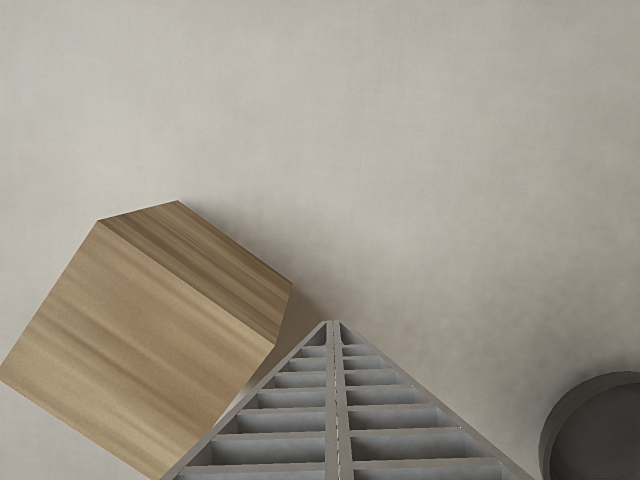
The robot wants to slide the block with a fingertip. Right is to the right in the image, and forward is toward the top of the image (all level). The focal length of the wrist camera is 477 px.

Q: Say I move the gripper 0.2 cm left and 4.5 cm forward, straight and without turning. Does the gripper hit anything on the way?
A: No.
